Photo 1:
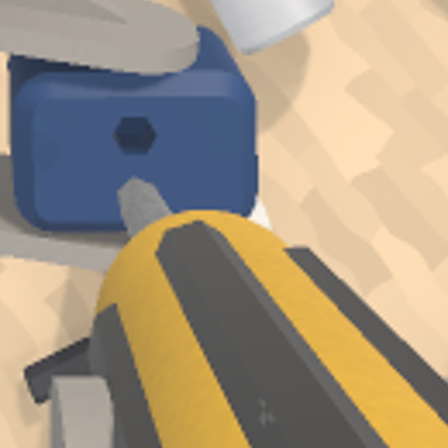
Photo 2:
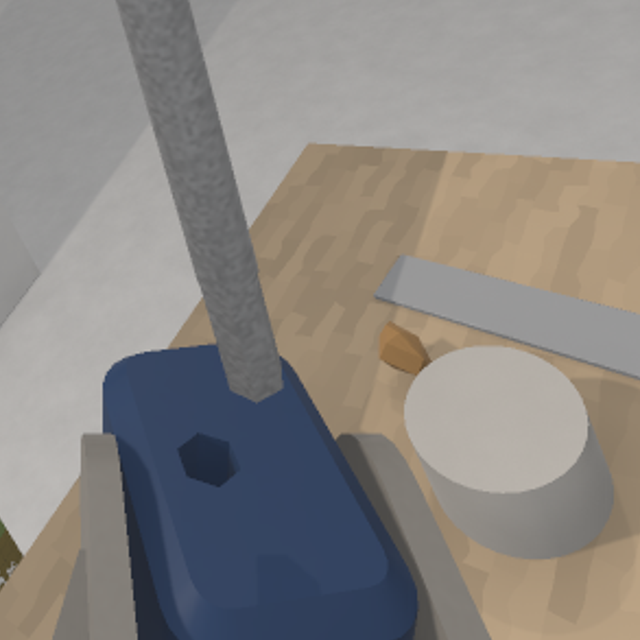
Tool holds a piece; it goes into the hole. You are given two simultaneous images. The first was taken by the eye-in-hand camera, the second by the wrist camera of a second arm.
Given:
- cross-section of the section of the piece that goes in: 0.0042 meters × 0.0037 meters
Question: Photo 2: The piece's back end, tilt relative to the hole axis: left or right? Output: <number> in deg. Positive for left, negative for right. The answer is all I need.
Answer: 14

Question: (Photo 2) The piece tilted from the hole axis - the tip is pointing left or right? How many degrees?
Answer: right, 14°

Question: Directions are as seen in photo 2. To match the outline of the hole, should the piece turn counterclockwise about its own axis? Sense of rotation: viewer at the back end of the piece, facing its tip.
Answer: yes

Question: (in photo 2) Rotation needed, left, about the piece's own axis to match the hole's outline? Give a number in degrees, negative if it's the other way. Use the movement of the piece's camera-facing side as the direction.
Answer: -21

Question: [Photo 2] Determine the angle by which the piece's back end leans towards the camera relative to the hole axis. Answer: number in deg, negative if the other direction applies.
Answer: 8

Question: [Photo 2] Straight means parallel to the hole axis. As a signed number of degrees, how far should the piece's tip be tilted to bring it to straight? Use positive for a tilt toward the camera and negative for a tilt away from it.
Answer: +8°
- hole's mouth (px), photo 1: (134,135)
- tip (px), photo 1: (137,199)
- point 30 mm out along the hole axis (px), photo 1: (186,294)
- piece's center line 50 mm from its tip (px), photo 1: (219,351)
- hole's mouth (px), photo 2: (208,459)
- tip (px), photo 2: (256,379)
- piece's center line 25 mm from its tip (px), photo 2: (175,85)
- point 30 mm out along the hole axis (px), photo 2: (225,92)
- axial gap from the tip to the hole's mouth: 7.6 mm
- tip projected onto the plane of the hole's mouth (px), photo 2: (251,463)
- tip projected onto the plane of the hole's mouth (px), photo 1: (126,164)
